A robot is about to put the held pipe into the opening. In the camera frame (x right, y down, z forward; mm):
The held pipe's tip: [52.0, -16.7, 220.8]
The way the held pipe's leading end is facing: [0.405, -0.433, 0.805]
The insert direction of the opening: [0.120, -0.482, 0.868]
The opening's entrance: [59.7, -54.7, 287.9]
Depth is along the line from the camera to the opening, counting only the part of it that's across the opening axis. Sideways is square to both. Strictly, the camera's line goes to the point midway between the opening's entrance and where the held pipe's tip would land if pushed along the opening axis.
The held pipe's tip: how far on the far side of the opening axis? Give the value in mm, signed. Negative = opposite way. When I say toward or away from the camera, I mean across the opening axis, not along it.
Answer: 1.1

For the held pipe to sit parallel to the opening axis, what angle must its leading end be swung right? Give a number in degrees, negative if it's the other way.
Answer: -16

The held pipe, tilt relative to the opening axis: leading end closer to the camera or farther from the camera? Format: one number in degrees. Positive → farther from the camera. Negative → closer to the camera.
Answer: 6

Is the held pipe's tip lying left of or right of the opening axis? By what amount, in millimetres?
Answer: 1.3 mm right
